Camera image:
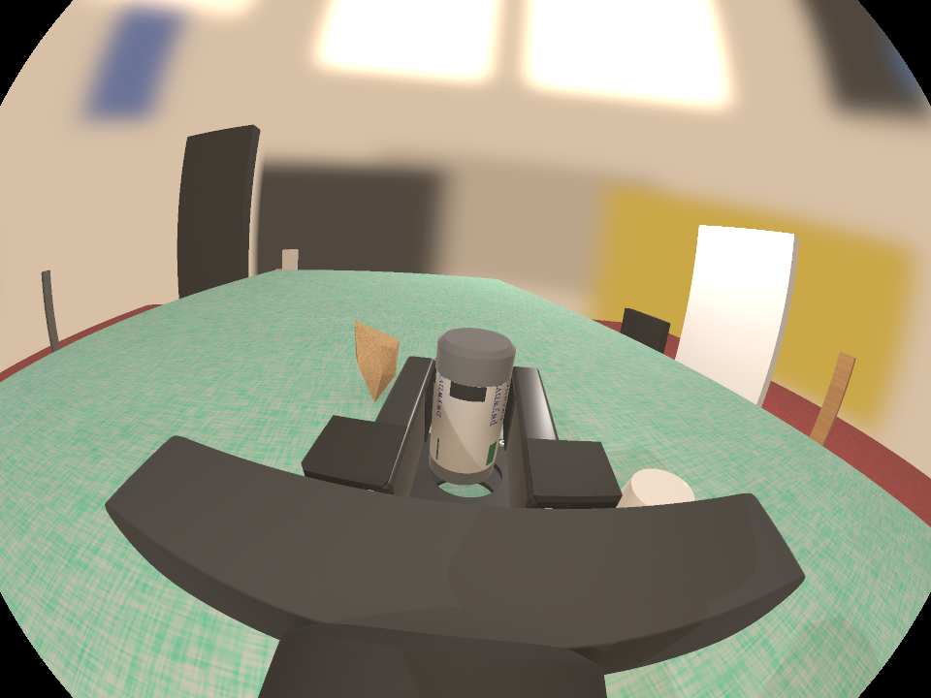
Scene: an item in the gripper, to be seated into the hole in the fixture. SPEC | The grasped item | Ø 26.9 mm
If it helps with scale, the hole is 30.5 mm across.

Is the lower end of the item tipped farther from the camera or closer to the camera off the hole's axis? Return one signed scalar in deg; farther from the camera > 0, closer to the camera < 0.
4

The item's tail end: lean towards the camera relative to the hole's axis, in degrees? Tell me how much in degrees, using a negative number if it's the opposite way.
4

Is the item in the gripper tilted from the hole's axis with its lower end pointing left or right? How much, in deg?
1 degree left

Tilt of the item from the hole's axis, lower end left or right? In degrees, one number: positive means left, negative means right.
1

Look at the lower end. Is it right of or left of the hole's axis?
left

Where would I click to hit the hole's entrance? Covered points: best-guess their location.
(466, 473)

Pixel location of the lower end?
(460, 466)

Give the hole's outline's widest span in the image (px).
72

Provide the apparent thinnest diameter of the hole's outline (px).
44

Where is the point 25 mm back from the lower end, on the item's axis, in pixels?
(467, 417)

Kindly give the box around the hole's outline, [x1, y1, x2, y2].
[431, 452, 502, 497]

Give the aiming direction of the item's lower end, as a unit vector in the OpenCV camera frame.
[-0.11, 0.93, 0.36]

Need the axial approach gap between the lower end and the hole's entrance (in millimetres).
3.5

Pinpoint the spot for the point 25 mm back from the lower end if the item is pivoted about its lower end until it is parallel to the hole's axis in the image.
(466, 415)

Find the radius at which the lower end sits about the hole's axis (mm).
2.9
